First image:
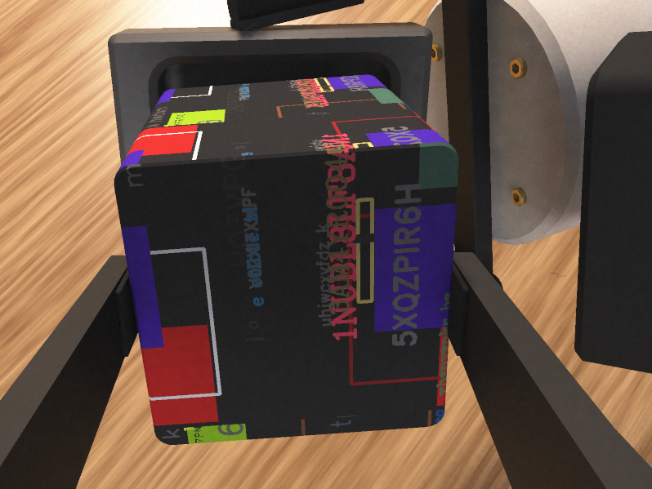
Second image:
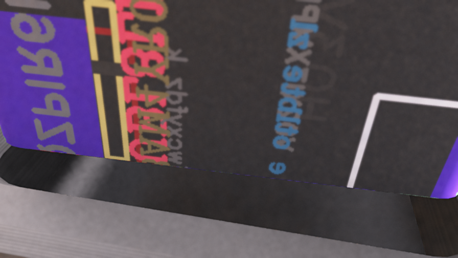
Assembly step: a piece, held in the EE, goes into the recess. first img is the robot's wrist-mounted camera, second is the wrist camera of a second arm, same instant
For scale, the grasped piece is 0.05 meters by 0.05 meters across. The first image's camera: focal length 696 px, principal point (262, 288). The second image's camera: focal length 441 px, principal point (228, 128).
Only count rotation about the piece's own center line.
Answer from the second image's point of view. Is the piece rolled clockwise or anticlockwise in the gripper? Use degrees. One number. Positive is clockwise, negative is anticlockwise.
-3
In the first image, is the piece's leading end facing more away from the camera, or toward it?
away
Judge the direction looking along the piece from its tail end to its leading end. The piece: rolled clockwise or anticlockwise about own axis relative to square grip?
anticlockwise
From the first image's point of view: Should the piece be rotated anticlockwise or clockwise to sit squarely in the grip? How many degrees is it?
clockwise, 3 degrees
